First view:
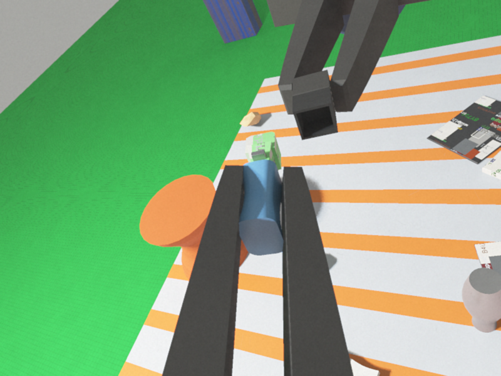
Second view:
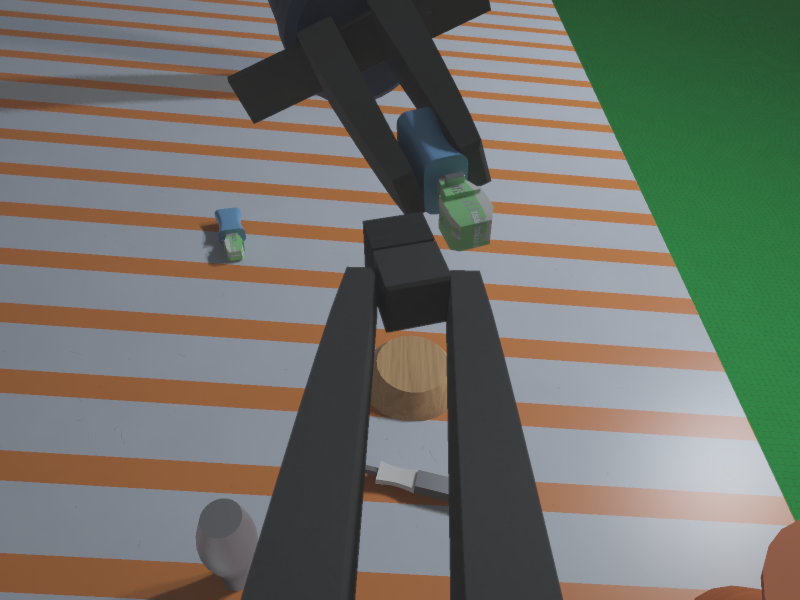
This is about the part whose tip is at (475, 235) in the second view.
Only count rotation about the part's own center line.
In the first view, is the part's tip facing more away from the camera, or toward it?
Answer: away
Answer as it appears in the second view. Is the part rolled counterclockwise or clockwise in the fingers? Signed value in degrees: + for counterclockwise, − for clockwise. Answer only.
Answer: -16
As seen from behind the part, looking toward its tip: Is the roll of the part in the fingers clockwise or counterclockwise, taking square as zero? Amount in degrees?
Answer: counterclockwise, 16°
